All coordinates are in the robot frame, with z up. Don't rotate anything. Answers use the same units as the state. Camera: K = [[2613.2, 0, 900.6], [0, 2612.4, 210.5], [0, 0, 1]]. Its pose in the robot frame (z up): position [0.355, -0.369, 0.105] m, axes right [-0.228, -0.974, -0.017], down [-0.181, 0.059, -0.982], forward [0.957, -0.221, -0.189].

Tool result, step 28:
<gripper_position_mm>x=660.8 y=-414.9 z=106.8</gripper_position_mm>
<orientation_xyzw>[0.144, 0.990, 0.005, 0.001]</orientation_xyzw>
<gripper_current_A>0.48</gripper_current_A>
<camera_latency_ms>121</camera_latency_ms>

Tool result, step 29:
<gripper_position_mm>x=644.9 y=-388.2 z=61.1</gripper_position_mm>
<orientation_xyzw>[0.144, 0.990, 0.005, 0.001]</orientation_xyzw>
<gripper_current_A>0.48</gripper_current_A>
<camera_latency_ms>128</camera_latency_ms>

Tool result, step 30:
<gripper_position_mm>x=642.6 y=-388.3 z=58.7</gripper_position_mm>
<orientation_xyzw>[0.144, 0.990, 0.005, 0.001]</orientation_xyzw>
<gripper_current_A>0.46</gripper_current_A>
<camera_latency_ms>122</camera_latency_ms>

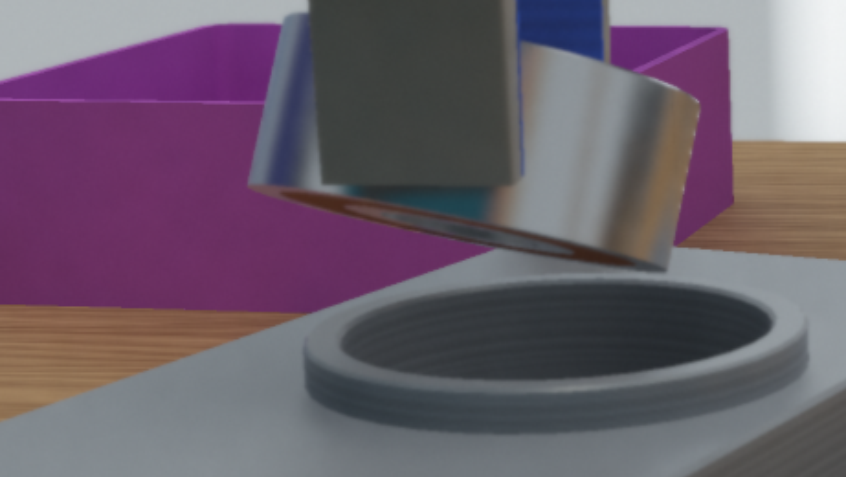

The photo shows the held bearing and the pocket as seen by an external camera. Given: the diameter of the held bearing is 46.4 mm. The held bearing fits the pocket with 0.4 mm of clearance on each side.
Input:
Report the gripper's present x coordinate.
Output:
642.6
